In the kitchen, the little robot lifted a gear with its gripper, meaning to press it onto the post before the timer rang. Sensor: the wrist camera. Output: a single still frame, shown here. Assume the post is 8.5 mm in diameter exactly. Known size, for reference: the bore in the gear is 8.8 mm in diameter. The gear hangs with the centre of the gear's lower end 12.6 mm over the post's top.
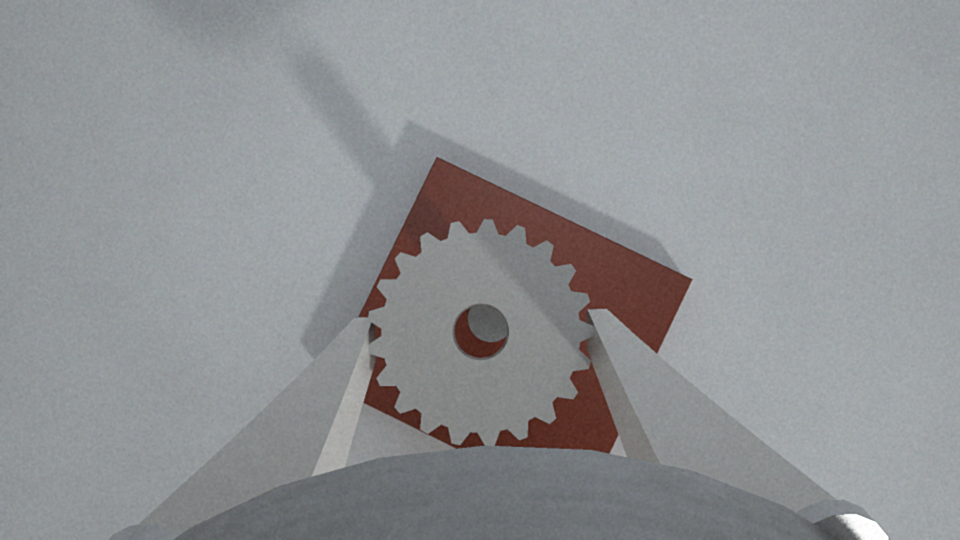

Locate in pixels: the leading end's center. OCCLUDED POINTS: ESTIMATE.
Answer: (480, 331)
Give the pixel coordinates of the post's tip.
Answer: (491, 318)
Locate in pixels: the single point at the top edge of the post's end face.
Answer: (491, 295)
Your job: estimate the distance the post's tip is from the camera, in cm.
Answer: 13.8 cm
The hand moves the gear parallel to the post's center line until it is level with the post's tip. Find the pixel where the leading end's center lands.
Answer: (482, 328)
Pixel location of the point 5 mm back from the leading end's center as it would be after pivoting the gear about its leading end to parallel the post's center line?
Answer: (480, 332)
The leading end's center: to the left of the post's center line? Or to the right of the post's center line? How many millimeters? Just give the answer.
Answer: left, 1.7 mm
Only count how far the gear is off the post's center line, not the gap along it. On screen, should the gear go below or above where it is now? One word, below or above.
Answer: above
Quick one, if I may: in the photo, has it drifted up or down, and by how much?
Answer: Down, 1.8 mm
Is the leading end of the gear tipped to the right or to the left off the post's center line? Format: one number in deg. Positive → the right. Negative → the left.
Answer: -1
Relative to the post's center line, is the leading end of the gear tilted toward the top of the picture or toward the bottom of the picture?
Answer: down
